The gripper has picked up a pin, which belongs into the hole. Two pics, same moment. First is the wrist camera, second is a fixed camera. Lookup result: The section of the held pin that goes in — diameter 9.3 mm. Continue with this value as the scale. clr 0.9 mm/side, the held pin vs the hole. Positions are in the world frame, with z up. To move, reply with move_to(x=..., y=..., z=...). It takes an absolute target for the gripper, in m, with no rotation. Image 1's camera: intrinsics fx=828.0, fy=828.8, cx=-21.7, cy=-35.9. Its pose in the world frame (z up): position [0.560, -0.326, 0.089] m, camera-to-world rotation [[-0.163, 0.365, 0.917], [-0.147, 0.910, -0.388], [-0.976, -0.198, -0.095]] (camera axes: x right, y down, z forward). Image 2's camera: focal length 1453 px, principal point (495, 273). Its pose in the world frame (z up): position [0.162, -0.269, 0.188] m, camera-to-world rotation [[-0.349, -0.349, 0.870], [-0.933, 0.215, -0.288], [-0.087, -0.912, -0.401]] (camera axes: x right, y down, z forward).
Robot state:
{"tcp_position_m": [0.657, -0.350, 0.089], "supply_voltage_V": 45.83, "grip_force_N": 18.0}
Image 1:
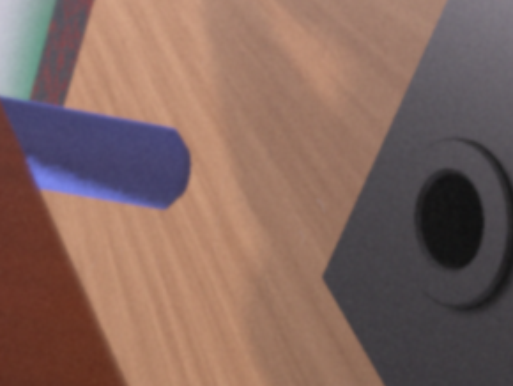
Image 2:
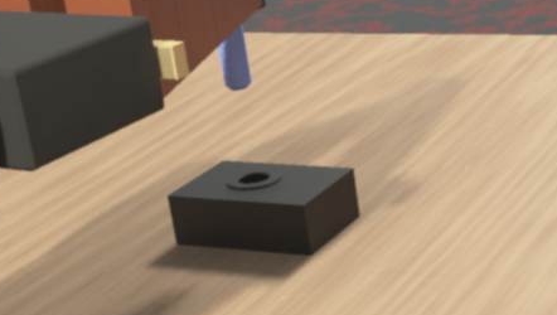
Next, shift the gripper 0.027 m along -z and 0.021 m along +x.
move_to(x=0.678, y=-0.350, z=0.062)
